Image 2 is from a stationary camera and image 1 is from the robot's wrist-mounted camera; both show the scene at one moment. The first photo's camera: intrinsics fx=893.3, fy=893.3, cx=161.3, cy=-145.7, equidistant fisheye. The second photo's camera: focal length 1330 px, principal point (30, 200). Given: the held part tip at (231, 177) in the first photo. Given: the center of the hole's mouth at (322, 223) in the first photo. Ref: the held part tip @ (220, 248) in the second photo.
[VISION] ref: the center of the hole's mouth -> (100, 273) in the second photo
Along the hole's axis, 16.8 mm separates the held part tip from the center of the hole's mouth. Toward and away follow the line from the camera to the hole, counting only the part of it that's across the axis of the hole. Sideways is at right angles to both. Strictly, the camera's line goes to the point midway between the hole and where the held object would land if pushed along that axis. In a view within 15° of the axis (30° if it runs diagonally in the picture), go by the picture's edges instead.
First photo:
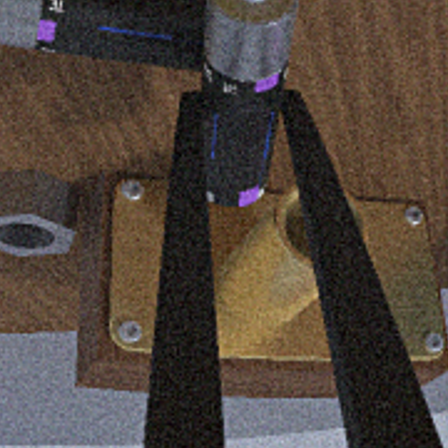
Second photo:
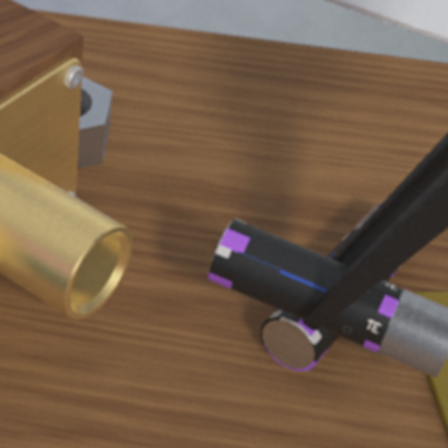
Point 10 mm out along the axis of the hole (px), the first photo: (338, 208)
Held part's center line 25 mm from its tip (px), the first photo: (238, 116)
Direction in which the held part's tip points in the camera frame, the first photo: [-0.01, 0.82, 0.58]
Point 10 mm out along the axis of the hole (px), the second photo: (129, 291)
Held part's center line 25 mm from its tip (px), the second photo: (306, 285)
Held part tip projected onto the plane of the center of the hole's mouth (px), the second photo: (172, 221)
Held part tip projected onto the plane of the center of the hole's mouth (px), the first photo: (210, 206)
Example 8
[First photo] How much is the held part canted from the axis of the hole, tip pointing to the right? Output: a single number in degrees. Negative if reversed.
15
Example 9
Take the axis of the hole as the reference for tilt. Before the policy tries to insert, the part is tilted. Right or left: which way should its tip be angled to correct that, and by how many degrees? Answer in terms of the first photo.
Left, 15 degrees
